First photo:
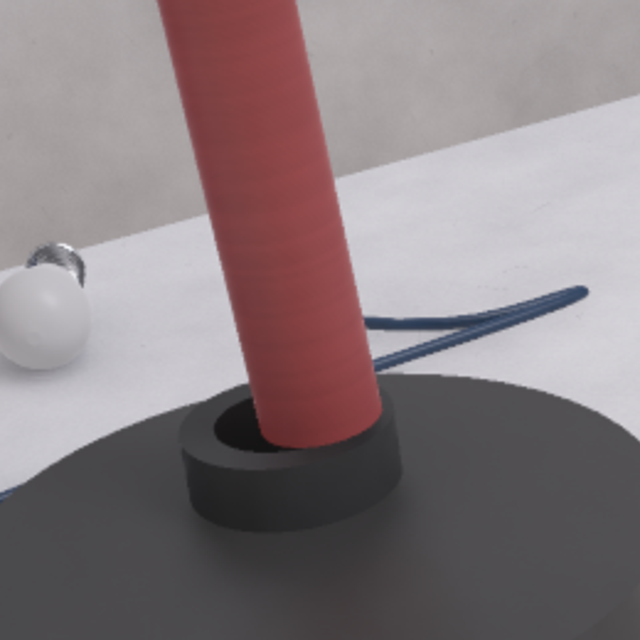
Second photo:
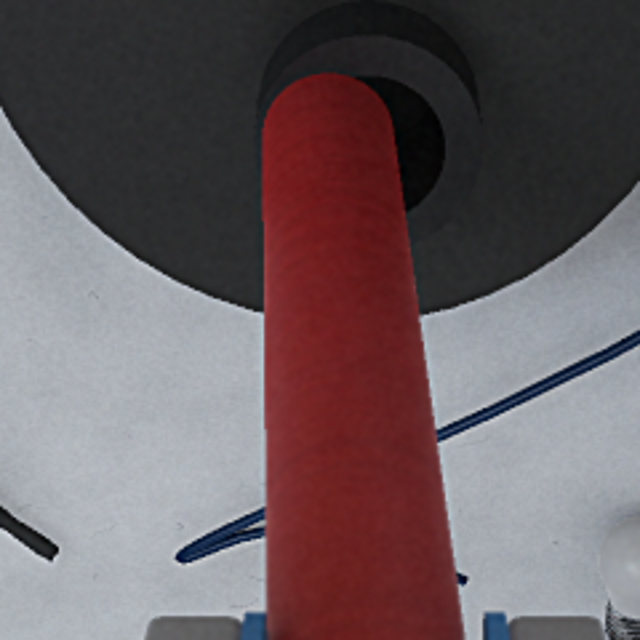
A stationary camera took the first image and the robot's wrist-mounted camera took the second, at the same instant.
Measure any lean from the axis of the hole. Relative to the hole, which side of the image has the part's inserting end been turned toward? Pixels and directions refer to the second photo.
Left
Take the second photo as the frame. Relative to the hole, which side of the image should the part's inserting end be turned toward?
Right
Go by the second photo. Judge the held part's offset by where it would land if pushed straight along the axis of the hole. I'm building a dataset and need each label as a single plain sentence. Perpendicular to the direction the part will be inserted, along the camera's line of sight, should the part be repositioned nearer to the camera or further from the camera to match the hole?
It should be repositioned further from the camera.
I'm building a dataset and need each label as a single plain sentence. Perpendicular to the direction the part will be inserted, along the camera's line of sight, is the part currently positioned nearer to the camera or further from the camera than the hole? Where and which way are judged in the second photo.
It is positioned nearer to the camera.
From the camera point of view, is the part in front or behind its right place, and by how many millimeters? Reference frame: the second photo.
In front, 2 mm
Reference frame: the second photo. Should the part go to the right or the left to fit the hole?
It should go to the right.
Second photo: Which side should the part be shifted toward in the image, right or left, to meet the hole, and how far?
Right, 5 mm
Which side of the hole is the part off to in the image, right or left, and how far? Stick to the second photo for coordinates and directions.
Left, 5 mm
